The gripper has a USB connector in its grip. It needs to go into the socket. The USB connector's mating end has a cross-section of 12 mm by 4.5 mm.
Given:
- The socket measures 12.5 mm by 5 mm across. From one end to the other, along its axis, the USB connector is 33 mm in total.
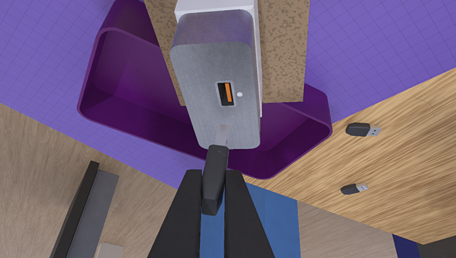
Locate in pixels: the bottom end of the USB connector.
(222, 134)

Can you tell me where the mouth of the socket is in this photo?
(225, 94)

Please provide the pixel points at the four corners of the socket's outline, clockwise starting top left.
(217, 82), (230, 82), (234, 105), (221, 105)

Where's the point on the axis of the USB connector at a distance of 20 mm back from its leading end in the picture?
(215, 175)

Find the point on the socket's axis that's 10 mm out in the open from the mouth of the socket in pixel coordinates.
(223, 114)

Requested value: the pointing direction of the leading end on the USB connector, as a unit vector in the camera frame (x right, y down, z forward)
[0.13, -0.72, 0.68]

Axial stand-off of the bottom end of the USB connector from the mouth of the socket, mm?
8 mm

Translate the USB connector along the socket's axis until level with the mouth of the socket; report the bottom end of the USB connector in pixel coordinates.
(224, 118)

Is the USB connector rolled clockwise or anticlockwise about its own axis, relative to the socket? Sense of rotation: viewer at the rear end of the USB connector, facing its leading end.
clockwise

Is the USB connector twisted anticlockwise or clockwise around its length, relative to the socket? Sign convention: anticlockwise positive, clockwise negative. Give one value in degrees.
-10.0

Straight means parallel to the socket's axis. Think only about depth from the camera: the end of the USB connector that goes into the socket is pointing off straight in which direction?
Away from the camera

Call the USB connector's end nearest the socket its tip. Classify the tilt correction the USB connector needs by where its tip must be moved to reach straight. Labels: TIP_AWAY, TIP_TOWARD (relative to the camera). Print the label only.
TIP_TOWARD

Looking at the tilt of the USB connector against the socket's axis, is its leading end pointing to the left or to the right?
right

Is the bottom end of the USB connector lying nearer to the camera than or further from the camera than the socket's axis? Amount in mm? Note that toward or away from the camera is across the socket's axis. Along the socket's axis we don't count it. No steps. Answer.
14 mm further
